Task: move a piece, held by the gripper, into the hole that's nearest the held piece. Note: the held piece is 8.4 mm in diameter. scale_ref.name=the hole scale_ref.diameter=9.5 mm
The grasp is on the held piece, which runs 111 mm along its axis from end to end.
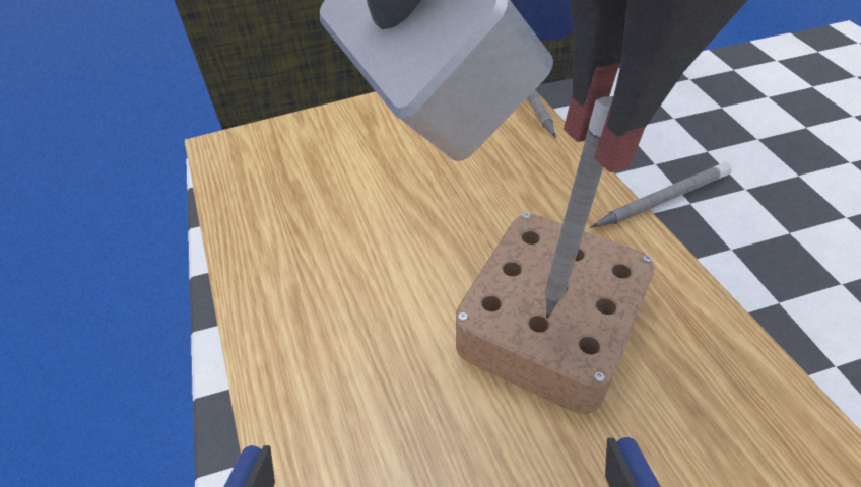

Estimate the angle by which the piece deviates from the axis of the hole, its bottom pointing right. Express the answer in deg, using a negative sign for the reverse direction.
-2
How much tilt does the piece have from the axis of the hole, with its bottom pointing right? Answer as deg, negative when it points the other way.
-2
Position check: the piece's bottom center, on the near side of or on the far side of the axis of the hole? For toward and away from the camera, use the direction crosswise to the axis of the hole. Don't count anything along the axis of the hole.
Near side
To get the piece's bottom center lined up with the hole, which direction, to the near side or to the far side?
Far side
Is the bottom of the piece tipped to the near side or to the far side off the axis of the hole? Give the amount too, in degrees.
Near side, 4 deg
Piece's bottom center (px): [547, 317]
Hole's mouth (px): [538, 322]
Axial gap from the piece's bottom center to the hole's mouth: 11.1 mm
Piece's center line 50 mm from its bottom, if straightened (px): [563, 244]
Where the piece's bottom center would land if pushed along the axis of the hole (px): [544, 331]
